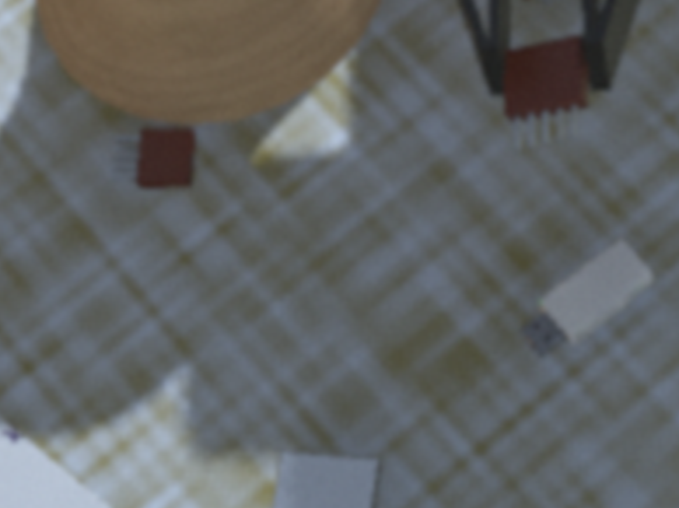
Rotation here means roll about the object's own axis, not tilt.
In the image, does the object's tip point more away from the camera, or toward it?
Toward
